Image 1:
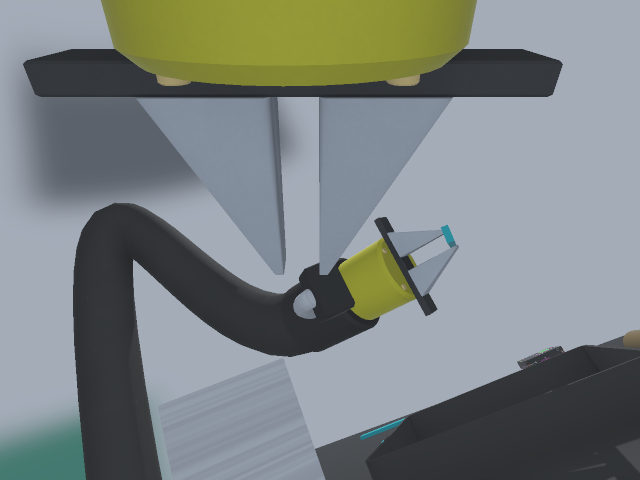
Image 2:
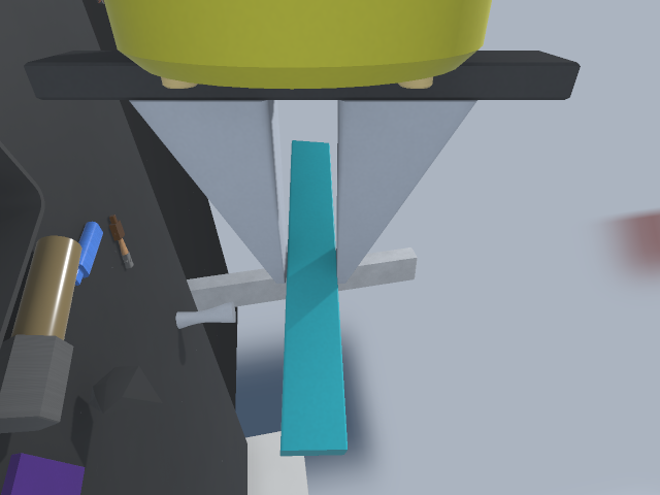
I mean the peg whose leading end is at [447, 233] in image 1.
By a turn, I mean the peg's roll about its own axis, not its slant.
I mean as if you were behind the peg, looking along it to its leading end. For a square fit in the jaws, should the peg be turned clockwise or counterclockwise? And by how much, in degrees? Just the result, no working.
6.8° clockwise
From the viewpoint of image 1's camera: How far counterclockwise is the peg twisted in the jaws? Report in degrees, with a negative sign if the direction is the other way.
-6.8
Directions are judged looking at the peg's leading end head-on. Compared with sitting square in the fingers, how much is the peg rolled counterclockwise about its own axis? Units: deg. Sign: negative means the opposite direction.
-6.8
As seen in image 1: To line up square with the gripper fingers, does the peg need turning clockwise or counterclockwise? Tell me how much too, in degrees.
6.8° counterclockwise
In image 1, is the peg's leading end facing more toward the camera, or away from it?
Toward
